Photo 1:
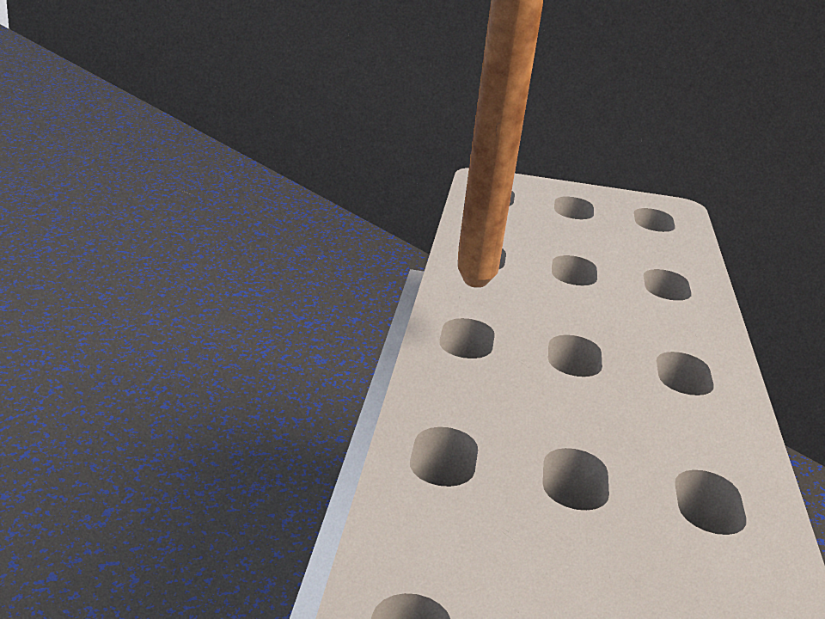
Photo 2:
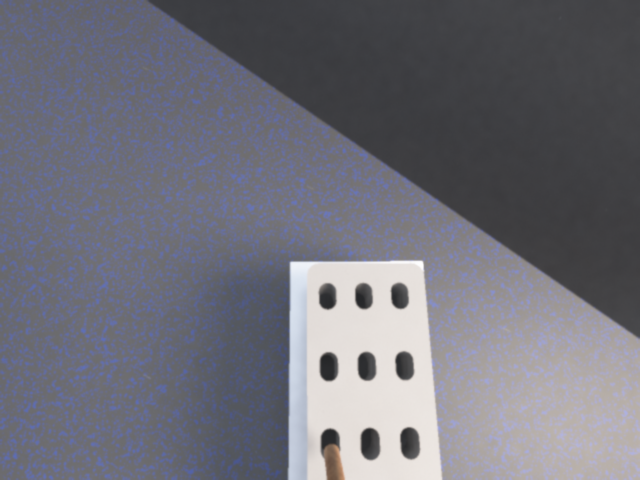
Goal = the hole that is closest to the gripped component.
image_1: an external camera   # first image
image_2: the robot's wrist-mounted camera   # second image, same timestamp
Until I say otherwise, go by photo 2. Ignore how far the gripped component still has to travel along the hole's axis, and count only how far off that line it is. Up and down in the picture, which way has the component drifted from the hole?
Down
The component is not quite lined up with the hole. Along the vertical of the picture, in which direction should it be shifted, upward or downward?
Upward
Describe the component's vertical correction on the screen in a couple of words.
Move it up
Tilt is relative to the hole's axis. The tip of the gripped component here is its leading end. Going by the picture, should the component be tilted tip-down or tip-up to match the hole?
tip-down
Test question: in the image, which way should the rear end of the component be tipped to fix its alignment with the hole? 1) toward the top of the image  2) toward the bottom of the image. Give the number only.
1
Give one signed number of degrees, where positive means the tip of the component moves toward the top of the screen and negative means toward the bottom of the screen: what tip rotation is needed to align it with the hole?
-11
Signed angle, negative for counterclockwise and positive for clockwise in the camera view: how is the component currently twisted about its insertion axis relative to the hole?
-5°
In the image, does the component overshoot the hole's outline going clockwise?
No.
